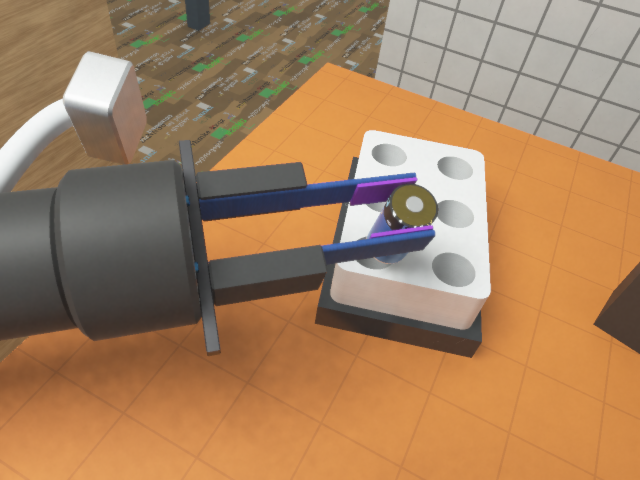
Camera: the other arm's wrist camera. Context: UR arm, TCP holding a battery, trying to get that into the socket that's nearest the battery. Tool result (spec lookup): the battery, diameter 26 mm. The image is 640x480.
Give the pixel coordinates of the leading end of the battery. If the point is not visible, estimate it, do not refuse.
[387, 244]
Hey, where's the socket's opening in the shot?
[373, 252]
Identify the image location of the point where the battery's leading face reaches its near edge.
[380, 262]
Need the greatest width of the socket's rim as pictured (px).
44
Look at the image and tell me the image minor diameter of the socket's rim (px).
32
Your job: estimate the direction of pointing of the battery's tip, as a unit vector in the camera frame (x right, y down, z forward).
[-0.16, 0.40, 0.90]
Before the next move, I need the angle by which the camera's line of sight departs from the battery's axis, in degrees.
28.8
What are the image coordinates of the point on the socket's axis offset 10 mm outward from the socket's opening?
[376, 241]
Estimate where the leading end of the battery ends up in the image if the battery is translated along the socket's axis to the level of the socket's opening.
[383, 257]
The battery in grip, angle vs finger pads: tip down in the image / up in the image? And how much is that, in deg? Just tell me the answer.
0.0°
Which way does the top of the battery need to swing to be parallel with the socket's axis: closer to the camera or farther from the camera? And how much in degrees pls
15.9° farther
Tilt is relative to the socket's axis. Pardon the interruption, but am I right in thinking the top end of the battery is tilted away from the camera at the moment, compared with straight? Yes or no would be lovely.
No
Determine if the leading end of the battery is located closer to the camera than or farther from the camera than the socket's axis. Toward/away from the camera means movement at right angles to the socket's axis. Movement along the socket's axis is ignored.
closer
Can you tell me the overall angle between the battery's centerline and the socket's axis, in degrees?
18.0
